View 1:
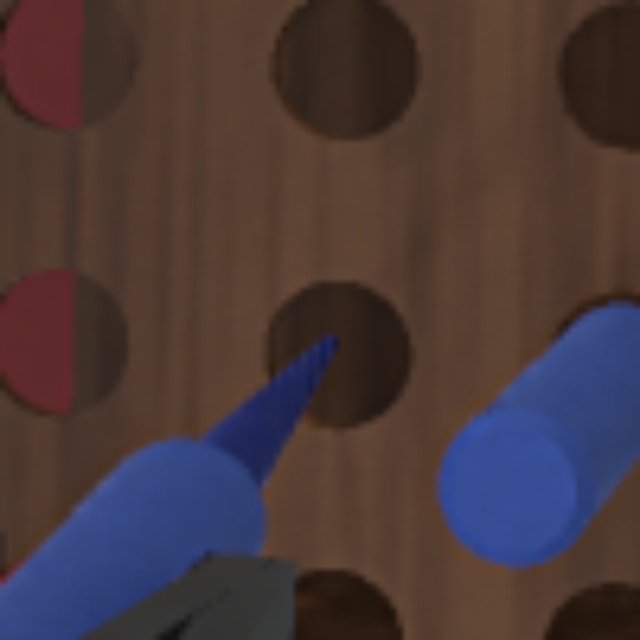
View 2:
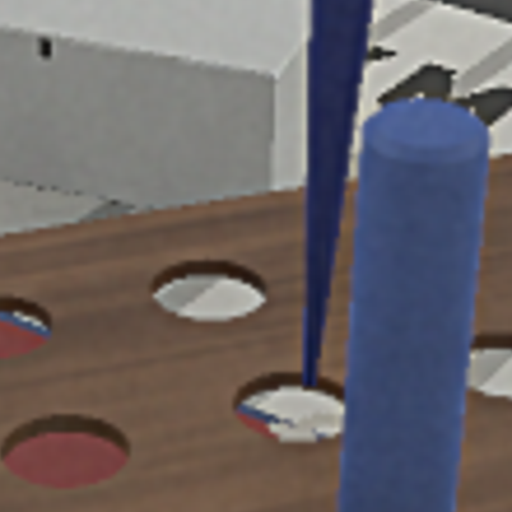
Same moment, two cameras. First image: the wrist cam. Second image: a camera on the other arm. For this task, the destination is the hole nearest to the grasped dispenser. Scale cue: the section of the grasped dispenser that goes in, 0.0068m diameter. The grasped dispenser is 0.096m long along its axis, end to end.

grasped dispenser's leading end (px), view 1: [330, 343]
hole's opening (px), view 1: [337, 355]
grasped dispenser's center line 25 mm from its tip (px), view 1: [271, 414]
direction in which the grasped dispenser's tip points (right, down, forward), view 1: [-0.02, -0.02, 1.00]
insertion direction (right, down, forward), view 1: [0.08, 0.00, 1.00]
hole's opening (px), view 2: [294, 405]
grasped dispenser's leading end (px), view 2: [309, 382]
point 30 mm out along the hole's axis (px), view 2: [308, 133]
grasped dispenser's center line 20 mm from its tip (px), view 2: [323, 215]
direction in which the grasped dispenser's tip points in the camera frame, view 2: [-0.08, 0.77, 0.63]
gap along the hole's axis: 2.4 mm
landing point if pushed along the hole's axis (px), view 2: [308, 402]
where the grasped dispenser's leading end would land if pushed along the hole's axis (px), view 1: [338, 337]
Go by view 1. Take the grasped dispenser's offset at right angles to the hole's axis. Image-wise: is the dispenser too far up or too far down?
Too far up
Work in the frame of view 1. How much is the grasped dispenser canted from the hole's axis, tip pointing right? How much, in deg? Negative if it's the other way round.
-6
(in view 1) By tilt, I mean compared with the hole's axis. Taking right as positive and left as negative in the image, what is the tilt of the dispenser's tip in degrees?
-6°
